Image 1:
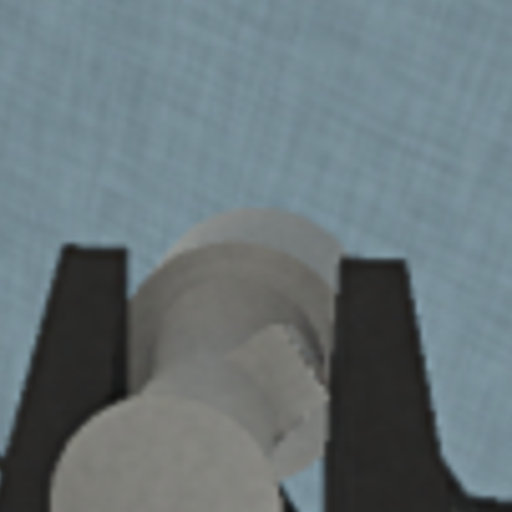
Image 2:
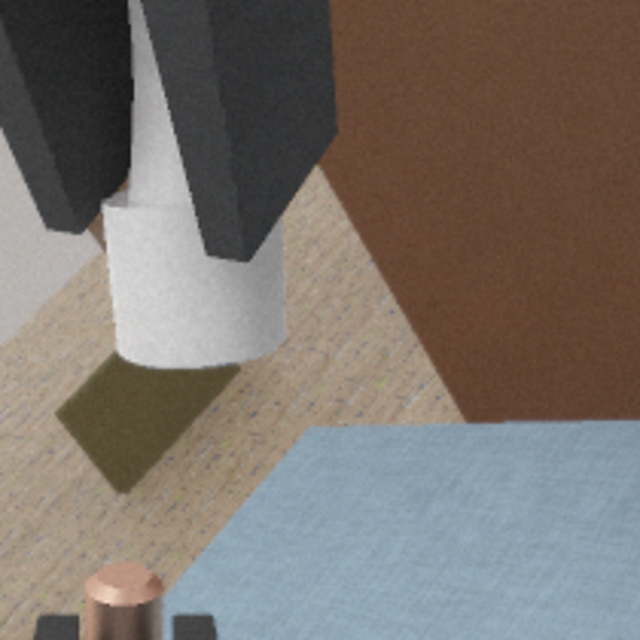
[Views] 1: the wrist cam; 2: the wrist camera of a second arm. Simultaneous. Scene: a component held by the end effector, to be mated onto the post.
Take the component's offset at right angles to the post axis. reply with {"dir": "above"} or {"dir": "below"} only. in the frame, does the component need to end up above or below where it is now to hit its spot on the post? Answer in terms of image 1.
{"dir": "below"}

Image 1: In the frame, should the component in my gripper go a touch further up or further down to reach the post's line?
down

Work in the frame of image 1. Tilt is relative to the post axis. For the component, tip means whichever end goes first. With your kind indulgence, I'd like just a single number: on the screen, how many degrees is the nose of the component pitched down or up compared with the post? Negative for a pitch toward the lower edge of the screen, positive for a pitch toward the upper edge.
+3°

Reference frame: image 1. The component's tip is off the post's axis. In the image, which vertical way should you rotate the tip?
Down

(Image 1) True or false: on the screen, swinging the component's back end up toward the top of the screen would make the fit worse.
False

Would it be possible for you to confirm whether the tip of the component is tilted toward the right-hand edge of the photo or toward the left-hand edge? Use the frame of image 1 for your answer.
It is tilted toward the right-hand edge.

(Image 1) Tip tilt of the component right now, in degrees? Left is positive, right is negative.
-4°

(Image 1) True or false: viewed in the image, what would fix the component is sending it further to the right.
False

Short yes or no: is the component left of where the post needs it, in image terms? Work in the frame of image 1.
No
